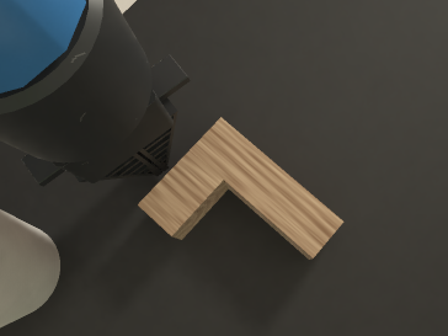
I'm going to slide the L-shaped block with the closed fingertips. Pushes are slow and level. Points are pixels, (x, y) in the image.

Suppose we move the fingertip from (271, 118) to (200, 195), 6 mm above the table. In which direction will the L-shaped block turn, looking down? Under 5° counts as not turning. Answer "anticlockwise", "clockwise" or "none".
anticlockwise
